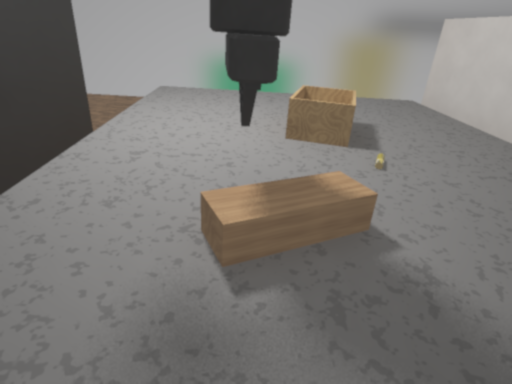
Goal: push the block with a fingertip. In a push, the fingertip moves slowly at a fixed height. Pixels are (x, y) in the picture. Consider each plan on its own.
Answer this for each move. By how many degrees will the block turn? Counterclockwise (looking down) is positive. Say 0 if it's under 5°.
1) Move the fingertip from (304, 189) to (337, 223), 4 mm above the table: -41
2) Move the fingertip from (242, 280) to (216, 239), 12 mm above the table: -23
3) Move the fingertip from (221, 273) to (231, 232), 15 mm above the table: -23
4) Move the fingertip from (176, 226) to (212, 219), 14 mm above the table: 0
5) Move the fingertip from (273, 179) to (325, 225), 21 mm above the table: -48
